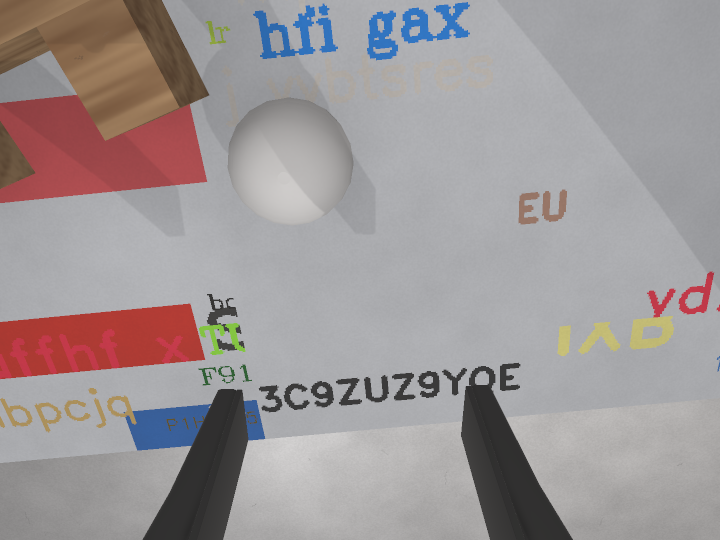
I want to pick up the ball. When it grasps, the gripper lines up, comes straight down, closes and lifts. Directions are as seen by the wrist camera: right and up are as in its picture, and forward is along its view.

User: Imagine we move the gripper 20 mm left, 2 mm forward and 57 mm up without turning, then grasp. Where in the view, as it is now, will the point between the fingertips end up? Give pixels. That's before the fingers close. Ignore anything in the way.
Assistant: (274, 176)

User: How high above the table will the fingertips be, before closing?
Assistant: 29 mm

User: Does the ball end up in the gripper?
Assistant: No.

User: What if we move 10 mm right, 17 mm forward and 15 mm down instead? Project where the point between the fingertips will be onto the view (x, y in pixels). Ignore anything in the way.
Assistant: (391, 451)

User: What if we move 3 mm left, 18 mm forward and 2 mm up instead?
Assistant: (345, 387)

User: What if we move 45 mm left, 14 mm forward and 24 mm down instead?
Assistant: (188, 486)

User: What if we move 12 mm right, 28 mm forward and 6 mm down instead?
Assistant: (397, 406)

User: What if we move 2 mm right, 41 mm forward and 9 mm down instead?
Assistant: (363, 406)
